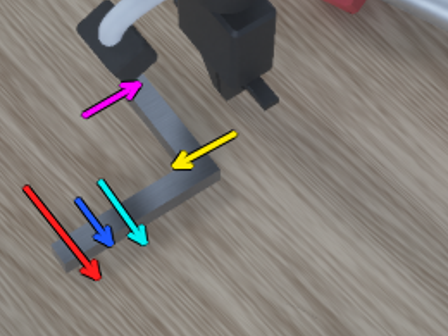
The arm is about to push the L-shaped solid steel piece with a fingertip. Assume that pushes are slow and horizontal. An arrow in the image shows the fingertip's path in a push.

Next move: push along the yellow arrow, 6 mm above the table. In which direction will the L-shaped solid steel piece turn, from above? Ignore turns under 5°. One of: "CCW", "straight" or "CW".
straight
